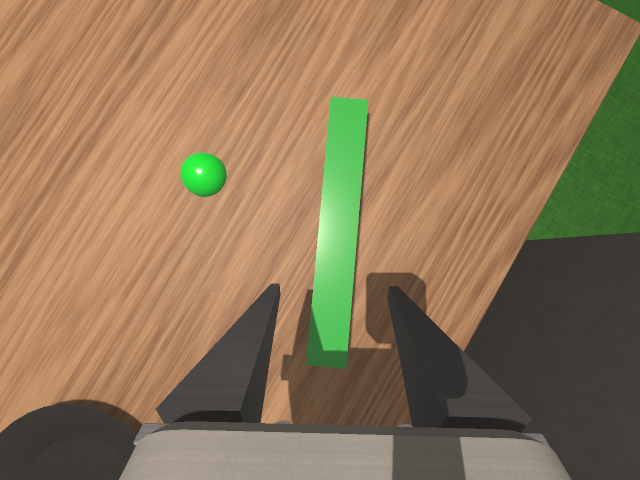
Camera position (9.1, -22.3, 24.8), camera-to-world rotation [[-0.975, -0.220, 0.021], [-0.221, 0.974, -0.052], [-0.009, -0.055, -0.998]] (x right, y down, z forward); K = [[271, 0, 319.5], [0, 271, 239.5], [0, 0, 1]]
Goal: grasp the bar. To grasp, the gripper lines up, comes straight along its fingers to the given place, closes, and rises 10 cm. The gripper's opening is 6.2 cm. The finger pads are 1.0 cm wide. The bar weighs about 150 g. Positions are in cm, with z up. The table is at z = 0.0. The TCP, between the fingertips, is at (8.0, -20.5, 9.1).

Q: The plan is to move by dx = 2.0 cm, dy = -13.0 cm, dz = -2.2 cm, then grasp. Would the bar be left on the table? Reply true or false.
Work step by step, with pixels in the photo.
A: Open fingertips: (300, 90) and (391, 91)
Their height above the table: 6.9 cm
Way in: clear.
Between the pads: nothing. They close 7.6 cm to the side of it.
Answer: true
